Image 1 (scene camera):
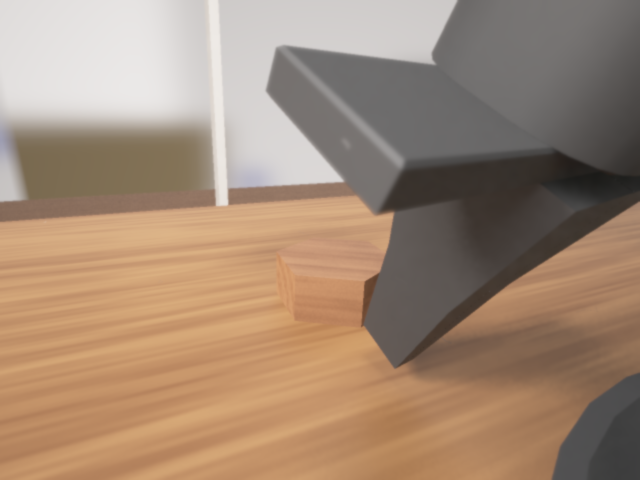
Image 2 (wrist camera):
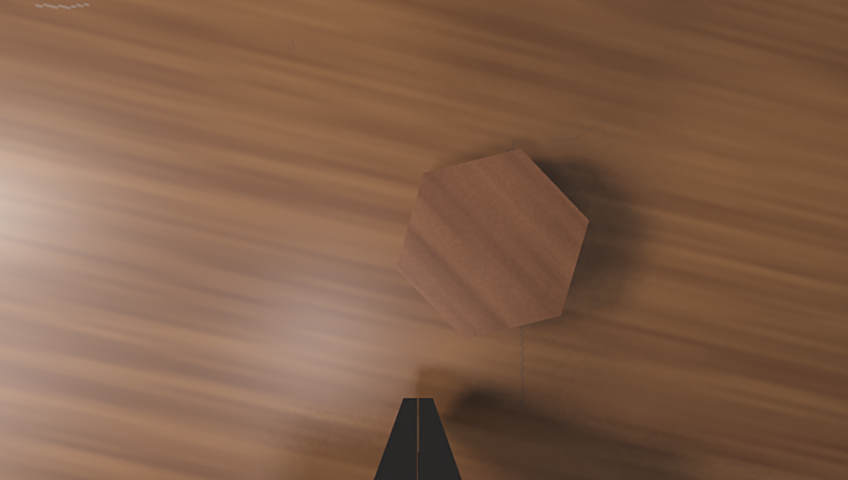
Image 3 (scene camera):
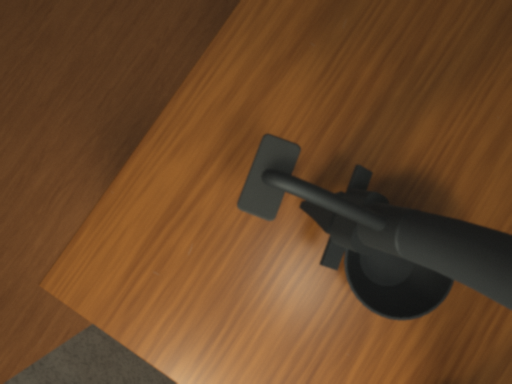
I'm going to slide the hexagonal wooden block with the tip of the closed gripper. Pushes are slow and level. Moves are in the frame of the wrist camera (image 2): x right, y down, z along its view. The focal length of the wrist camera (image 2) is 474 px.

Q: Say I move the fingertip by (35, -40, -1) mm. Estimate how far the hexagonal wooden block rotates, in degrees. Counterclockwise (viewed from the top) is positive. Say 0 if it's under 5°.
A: 37
